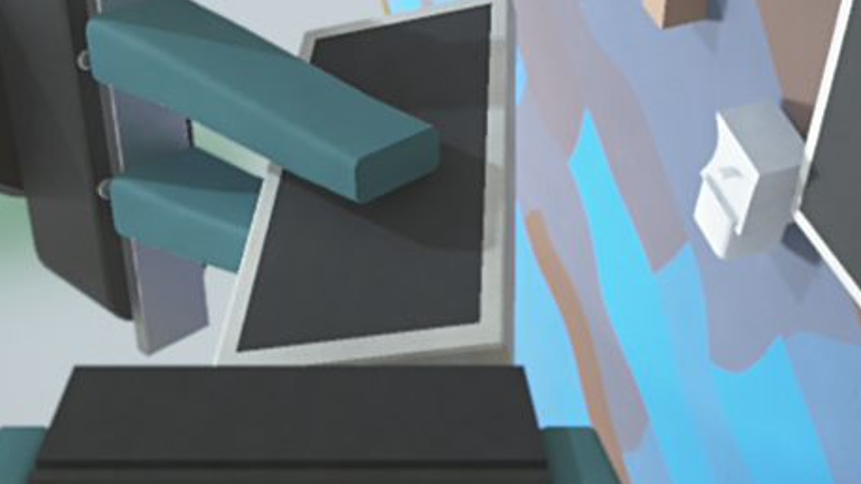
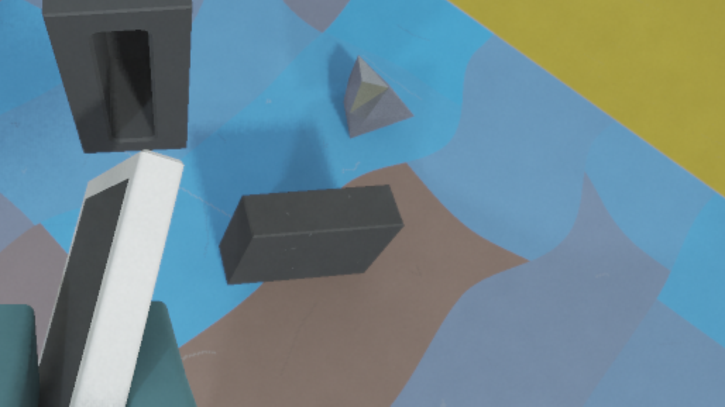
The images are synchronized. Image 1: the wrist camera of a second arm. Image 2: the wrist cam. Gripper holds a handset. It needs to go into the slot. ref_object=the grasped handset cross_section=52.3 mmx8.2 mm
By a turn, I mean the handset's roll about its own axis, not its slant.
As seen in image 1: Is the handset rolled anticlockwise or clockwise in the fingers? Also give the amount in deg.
Anticlockwise, 13°
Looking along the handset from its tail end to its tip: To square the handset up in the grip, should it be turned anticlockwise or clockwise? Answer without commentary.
Anticlockwise
